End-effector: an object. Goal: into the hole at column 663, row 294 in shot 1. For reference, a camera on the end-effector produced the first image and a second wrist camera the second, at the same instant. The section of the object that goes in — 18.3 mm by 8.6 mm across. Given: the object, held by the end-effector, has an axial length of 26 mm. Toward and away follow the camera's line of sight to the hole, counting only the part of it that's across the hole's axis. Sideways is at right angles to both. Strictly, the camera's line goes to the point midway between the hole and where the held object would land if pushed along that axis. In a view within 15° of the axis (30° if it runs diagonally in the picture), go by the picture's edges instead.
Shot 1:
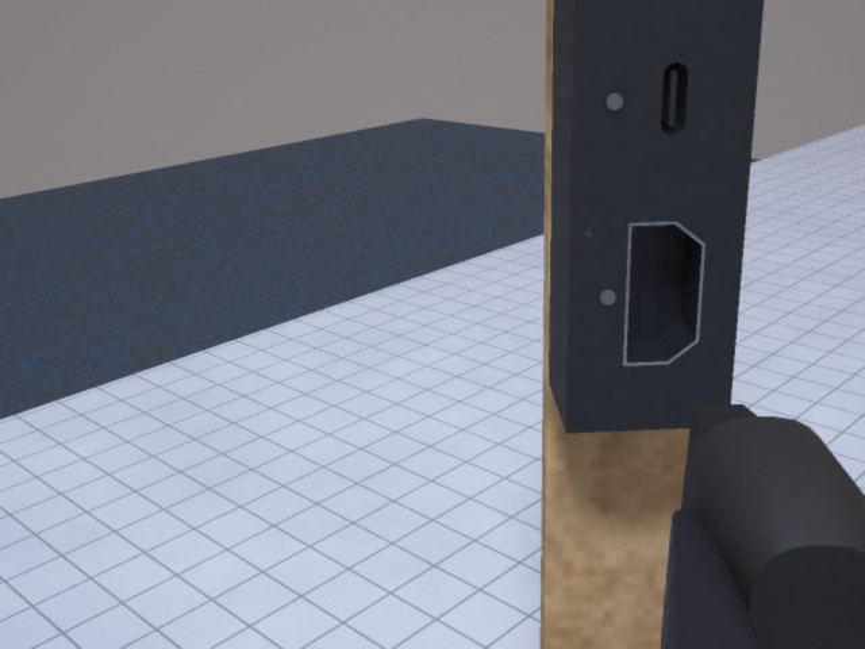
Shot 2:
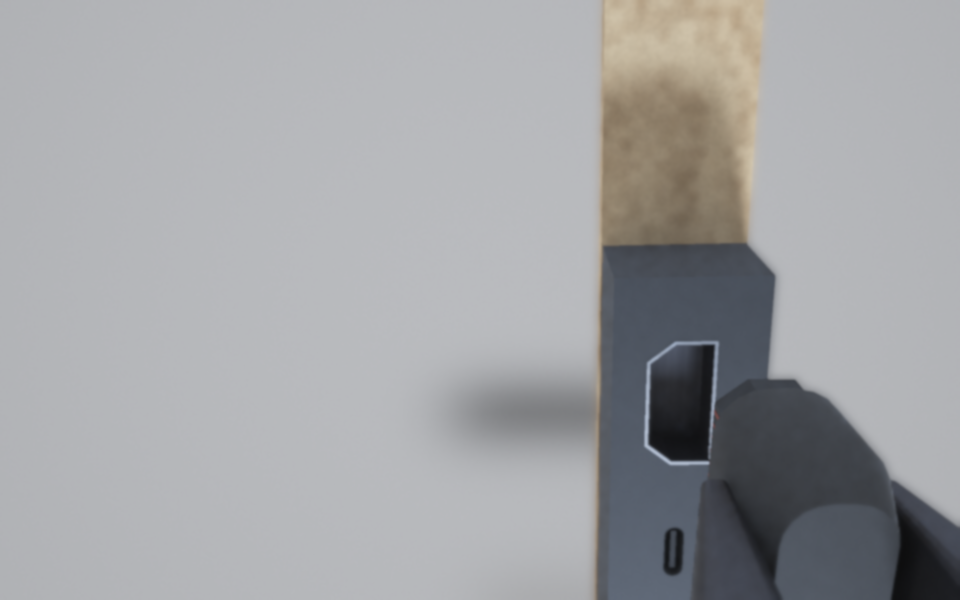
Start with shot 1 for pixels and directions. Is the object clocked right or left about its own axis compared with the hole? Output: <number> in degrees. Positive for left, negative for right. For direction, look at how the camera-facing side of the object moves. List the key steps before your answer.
Across its leading end, its midline runs from x=683, y=483 to x=765, y=483
Matched to the hole, that would run from x=683, y=484 to x=766, y=482
So it's rolled about 2° right
Answer: -2

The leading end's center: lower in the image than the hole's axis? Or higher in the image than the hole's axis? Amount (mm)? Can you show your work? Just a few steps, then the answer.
Leading end at x=724, y=483, hole at x=663, y=294
Gap along the axis ≈ 33.0 mm
Pushed straight in, it lands at x=650, y=361
Its miss has a component of 67.0 px toward the bottom of the picture
Scale that way ≈ 7.03 px/mm
Offset = 67.0 / 7.03 = 9.5 mm
Answer: lower, 9.5 mm

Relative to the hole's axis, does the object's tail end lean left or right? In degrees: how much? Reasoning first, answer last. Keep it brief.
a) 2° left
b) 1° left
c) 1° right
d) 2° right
Leading end at x=724, y=483
20 mm back along its center line: x=786, y=599
If it were straight, that would be at x=795, y=599
The difference has a component of 9.8 px left
At about 11.54 px/mm, that's 9.8 / 11.54 = 0.8 mm
Its tail end leans asin(0.8 / 20) = 2° that way, so its leading end points right
Answer: a

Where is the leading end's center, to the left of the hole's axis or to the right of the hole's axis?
left
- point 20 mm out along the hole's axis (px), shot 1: x=707, y=351
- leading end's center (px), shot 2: x=747, y=453
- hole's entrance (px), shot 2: x=680, y=404
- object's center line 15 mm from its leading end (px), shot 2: x=791, y=527
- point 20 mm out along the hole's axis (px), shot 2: x=707, y=471
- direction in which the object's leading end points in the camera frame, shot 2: [-0.01, -0.33, 0.94]
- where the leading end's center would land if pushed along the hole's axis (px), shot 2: x=692, y=344

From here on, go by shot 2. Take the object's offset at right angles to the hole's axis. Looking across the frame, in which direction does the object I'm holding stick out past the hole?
To the right.

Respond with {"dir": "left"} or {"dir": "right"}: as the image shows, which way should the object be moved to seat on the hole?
{"dir": "left"}
